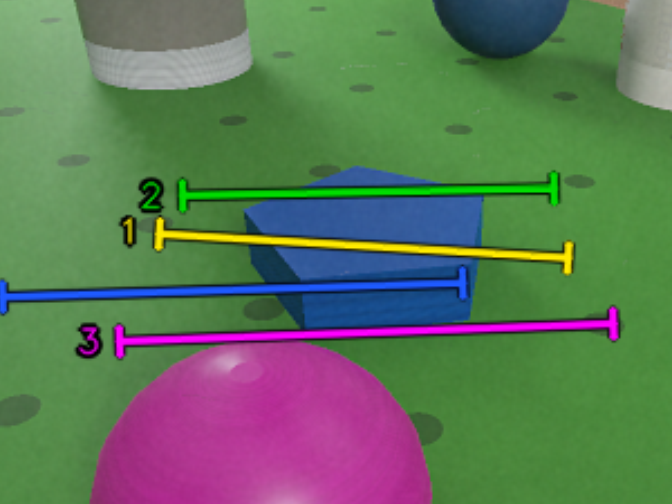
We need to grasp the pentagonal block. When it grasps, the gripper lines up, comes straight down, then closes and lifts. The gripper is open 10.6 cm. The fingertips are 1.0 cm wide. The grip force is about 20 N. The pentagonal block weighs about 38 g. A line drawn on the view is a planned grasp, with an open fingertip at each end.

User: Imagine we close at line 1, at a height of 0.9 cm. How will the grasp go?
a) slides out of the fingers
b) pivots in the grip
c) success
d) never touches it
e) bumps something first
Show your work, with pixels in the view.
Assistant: Open fingertips: [159, 233] and [568, 257]
Way in: clear.
The fingers overlap it by 0.7 cm from their tips.
Width at the pads: 5.9 cm
Once gripped, the pads press on it head-on.
Weight: about 38 g
Center of mass: [373, 245], 0.3 cm horizontally from the middle of where it's gripped
The pads can hold that.
Answer: c
